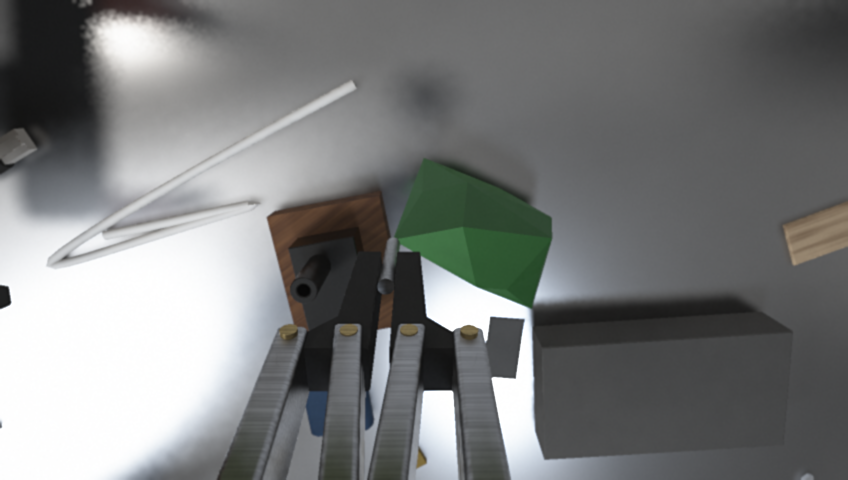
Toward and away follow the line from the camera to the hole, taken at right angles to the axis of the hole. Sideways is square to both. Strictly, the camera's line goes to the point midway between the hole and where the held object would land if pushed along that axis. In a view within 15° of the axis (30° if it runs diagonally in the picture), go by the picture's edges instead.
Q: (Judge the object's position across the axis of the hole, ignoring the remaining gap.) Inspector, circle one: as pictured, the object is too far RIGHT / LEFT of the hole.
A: Right
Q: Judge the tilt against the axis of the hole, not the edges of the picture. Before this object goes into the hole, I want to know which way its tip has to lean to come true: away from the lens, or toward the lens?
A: Away from the lens
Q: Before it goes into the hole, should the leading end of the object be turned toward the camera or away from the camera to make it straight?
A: away
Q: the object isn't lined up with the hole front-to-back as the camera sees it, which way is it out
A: forward, toward the camera
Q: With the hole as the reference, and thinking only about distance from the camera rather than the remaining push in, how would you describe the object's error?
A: Closer to the camera than the target
